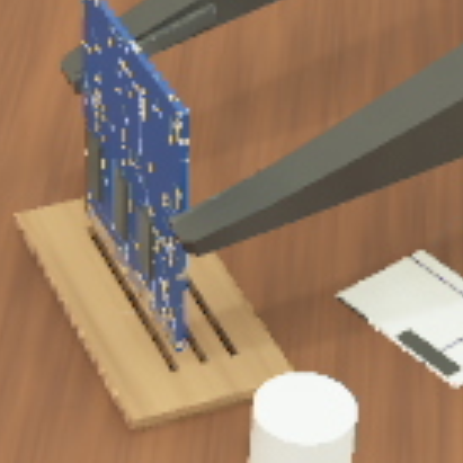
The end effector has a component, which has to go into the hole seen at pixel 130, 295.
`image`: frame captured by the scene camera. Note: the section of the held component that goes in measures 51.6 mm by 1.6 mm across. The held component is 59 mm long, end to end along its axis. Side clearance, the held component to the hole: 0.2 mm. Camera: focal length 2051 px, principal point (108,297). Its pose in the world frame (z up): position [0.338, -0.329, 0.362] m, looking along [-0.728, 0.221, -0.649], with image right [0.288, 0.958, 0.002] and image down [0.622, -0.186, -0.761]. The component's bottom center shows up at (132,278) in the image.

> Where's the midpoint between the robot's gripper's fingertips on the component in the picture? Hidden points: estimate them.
(119,155)

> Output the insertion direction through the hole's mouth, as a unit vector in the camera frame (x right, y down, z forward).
[0.00, 0.76, 0.65]

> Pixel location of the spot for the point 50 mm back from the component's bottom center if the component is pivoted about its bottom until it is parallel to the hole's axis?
(134,84)

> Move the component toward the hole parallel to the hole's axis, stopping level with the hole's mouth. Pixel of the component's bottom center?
(131,311)

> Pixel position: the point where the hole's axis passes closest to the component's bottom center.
(130,263)

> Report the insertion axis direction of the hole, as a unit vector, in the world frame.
[0.00, 0.00, -1.00]

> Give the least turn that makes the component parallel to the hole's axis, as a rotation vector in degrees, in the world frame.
[0, 1, 0]

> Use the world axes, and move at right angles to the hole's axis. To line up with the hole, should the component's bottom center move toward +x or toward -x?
-x

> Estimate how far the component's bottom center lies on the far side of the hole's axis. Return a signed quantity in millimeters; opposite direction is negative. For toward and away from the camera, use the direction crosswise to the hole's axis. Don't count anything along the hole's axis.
-5

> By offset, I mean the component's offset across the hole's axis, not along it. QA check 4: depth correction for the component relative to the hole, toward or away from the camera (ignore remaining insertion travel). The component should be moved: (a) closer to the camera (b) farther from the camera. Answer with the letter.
b

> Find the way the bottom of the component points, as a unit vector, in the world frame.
[0.02, 0.00, -1.00]

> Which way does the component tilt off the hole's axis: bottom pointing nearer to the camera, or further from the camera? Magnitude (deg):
nearer, 1 deg

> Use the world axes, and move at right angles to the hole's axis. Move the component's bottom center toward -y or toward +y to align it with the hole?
+y

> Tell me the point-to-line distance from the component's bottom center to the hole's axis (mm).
5 mm
